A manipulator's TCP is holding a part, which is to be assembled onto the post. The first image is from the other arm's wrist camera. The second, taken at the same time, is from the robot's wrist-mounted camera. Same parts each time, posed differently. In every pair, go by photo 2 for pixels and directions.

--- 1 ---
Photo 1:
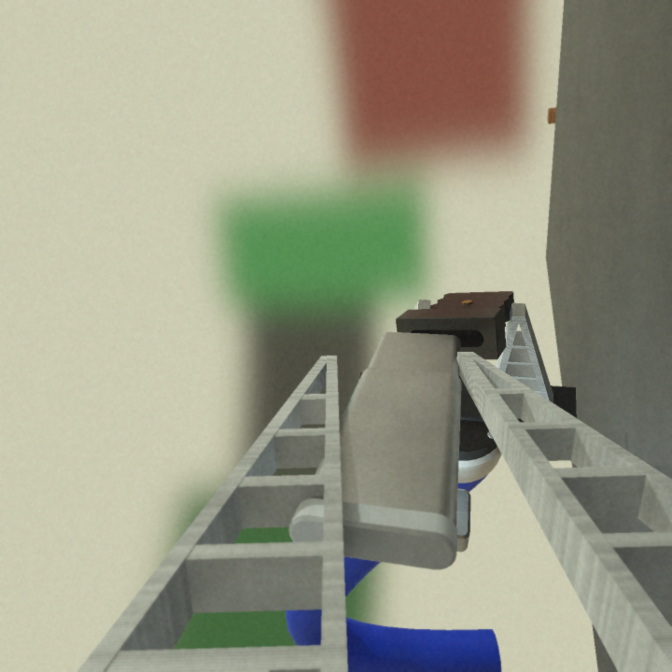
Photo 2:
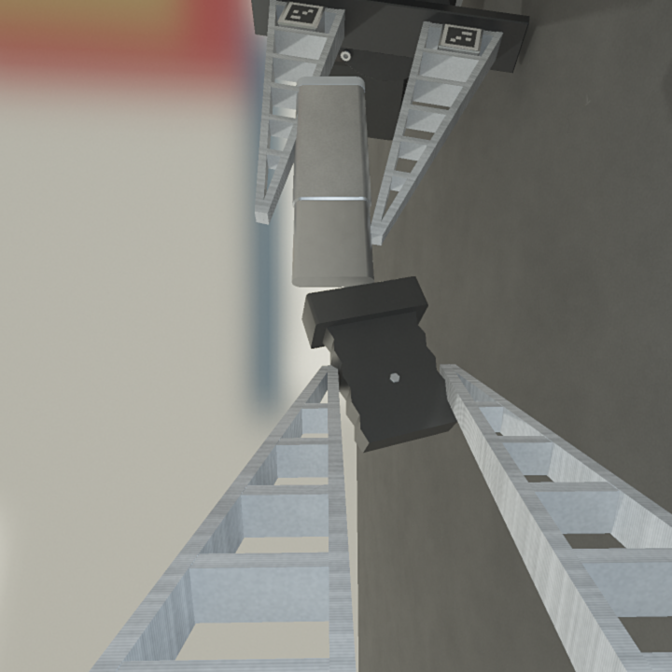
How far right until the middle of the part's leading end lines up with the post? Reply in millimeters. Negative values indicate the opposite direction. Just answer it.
-7.5

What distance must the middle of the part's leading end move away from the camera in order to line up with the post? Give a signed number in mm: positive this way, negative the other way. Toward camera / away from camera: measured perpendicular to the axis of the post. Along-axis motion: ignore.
+0.4

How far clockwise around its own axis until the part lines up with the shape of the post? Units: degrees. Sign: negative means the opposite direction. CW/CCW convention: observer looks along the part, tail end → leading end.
-8

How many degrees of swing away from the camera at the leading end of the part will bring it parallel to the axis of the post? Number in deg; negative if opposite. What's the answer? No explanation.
+2

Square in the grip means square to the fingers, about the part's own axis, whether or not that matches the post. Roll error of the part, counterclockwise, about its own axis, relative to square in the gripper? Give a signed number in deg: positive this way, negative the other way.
-8
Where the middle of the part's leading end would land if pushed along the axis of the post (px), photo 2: (357, 280)

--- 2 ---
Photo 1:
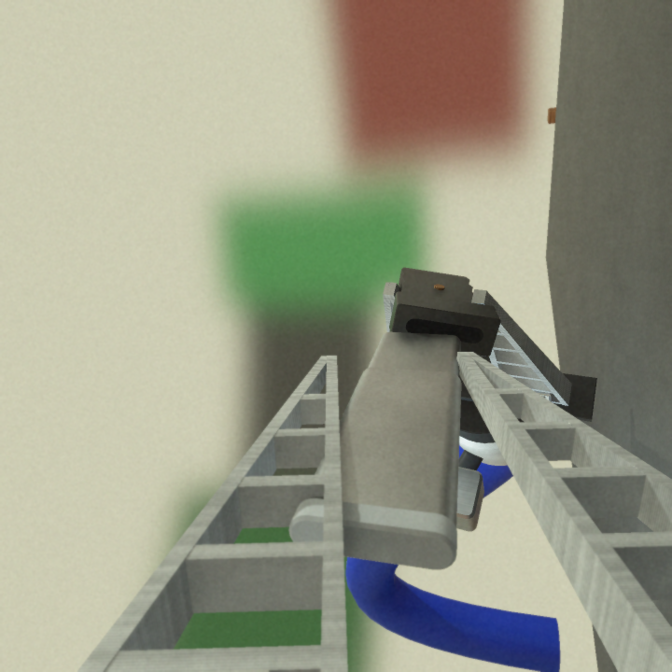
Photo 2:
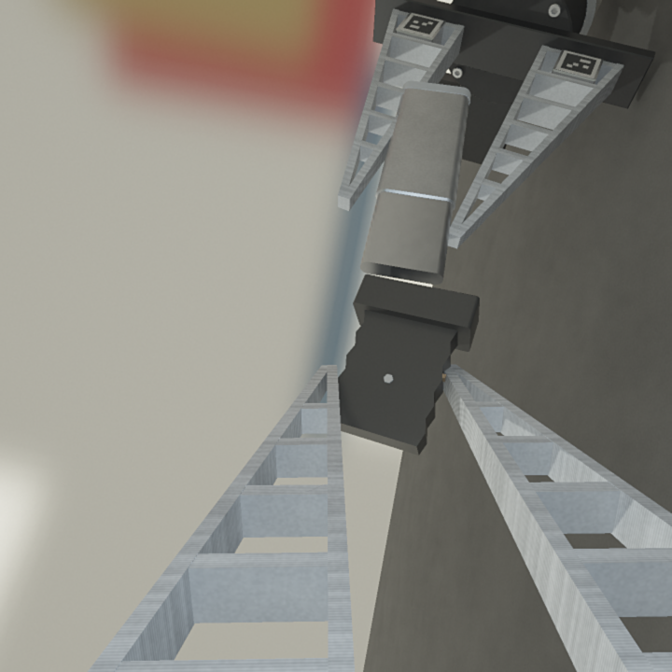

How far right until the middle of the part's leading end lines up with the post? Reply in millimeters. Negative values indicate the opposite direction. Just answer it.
-7.2

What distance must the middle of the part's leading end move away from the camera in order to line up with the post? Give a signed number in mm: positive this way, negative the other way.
-1.9

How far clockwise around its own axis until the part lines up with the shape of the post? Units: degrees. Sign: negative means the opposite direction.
+10

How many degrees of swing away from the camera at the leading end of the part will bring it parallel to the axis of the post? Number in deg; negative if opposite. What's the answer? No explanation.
+8

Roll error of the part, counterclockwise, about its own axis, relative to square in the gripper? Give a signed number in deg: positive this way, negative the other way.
+13
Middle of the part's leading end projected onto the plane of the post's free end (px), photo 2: (424, 281)

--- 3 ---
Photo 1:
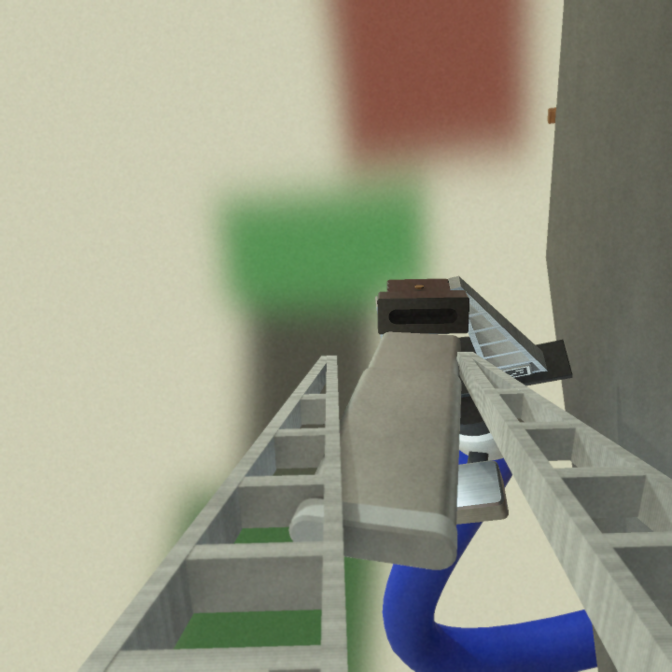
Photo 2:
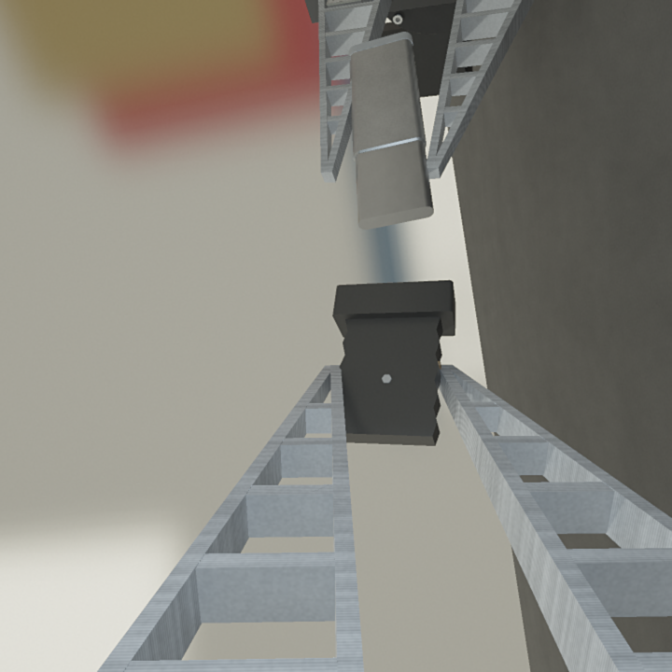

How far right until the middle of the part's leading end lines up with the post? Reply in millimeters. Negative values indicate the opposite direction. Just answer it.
+1.8

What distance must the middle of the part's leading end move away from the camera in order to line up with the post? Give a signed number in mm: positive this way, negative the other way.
+1.0

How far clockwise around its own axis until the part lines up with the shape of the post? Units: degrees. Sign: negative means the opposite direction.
-1

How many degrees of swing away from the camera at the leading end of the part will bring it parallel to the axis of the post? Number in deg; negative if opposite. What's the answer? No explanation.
+1

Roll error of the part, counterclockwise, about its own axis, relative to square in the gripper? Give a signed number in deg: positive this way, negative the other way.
+15
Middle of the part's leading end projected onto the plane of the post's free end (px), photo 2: (389, 217)
